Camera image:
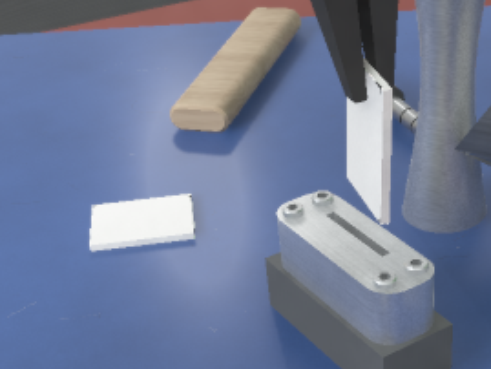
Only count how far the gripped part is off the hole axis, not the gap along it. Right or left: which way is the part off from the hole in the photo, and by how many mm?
Right, 3 mm
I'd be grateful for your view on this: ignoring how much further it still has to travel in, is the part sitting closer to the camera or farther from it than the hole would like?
closer
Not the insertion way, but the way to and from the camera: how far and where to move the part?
4 mm farther from the camera
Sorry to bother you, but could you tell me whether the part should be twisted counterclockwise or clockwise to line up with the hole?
Counterclockwise
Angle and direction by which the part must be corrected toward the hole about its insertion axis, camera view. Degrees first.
16° counterclockwise
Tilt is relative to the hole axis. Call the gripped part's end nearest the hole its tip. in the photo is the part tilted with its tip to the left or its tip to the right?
left
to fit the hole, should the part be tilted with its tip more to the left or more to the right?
right
